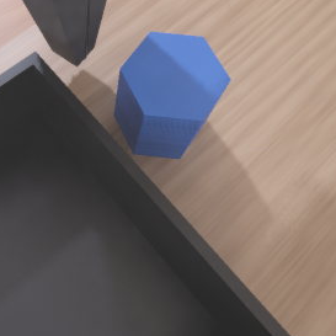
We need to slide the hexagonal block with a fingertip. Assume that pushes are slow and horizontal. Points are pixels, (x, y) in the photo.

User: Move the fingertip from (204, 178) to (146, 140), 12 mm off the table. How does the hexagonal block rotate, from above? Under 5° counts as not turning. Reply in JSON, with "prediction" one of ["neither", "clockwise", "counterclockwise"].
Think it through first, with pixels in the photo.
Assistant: In the photo, it goes mostly left.
The center of mass is at (166, 99). Projected to the push's height, it's at (162, 109).
The push's line passes below the center of mass.
Pushing left, below the center of mass, turns it clockwise.
Answer: {"prediction": "clockwise"}
